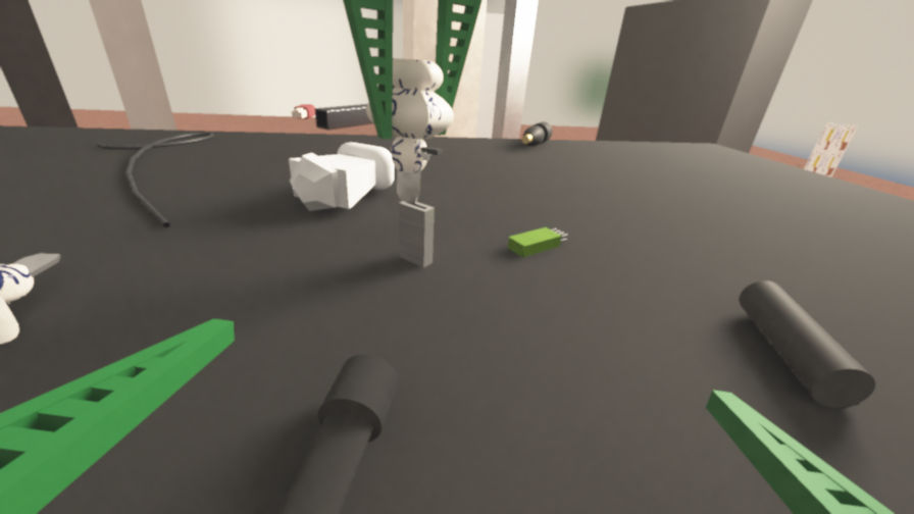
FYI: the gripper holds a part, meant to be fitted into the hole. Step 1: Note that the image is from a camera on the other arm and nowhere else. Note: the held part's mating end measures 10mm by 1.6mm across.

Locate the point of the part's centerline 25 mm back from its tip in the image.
(409, 138)
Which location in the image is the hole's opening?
(416, 205)
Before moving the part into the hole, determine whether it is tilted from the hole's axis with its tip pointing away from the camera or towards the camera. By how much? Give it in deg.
6° towards
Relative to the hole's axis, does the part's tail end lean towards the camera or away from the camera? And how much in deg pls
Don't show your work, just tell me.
6° away
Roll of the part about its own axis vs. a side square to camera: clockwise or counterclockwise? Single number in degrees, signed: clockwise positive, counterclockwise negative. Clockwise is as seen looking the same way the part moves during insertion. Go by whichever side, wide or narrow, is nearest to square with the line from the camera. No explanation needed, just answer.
33
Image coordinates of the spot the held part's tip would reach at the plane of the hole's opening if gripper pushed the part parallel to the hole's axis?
(407, 206)
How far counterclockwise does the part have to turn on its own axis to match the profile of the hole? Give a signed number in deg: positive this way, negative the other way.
-9
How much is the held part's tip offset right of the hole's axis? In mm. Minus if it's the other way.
-4
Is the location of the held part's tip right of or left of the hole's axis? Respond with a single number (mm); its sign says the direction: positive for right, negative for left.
-4
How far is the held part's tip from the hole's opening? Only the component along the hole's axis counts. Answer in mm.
2 mm
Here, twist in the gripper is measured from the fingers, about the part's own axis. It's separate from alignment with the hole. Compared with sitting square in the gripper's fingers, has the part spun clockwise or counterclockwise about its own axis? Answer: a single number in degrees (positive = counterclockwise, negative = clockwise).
25
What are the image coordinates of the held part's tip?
(407, 202)
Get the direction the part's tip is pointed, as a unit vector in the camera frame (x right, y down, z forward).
[-0.09, 0.92, 0.38]
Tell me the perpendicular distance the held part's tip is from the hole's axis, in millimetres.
4
